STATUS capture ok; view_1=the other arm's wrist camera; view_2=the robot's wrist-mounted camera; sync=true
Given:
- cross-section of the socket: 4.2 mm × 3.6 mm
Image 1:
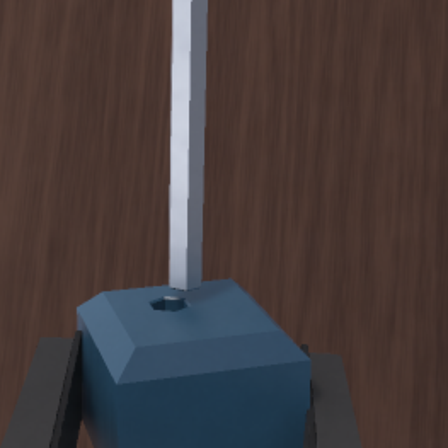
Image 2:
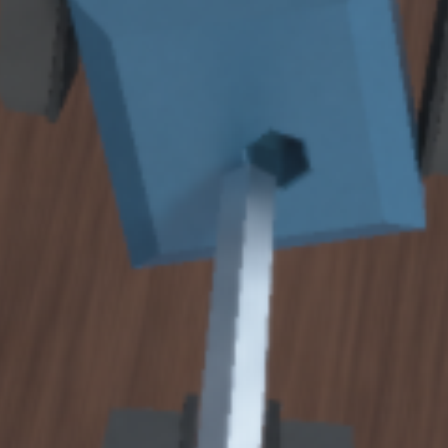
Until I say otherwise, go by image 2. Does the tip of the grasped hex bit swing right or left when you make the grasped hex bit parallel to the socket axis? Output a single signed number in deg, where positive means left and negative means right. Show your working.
Tip at (249, 187)
20 mm back along its center line: (235, 366)
If it were straight, that would be at (243, 375)
The difference has a component of 8.1 px left
At about 17.97 px/mm, that's 8.1 / 17.97 = 0.5 mm
Its back end leans asin(0.5 / 20) = 1° that way, so its tip points right
Final answer: +1

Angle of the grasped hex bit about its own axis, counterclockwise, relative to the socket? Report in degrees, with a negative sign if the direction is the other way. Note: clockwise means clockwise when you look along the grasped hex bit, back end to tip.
-11

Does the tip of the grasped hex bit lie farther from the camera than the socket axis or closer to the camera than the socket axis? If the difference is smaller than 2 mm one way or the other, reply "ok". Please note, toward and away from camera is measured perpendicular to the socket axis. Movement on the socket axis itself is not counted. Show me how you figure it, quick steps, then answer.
Image 2: tip at (249, 187), socket at (276, 161)
Image 1: tip at (184, 285), socket at (169, 303)
Let g be the gap along the axis, d the offset away from image 2's camera, and s the offset to the right in image 2
s ≈ -1.7 mm
In image 2 it looks 1.7 mm out along the axis: 0.51 g + 0.86 d + 0.01 s = 1.7
In image 1 it looks 1.9 mm out along the axis: 0.93 g + 0.36 d - 0.02 s = 1.9
Solving: g = 1.6 mm, d = 1.0 mm
Final answer: ok

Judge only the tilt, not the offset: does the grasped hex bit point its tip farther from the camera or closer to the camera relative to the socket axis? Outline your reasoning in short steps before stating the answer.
Tip at (249, 187)
20 mm back along its center line: (235, 366)
If it were straight, that would be at (243, 375)
The difference has a component of 8.9 px closer to the camera
At about 14.6 px/mm, that's 8.9 / 14.6 = 0.6 mm
Its back end leans asin(0.6 / 20) = 2° that way, so its tip points farther from the camera
Final answer: farther

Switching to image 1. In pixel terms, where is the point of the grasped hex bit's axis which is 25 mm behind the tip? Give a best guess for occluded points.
(188, 48)

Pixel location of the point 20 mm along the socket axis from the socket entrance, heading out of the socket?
(167, 115)

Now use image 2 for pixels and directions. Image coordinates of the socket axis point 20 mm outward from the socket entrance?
(274, 344)

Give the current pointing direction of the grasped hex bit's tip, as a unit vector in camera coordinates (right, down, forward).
[0.03, -0.51, 0.86]

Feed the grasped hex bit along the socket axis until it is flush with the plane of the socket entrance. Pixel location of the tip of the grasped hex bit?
(249, 174)

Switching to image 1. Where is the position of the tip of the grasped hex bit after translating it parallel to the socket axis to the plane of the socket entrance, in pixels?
(185, 299)

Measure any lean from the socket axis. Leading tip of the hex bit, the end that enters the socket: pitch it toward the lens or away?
Toward the lens

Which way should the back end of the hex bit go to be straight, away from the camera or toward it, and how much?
Away from the camera, 2 degrees.
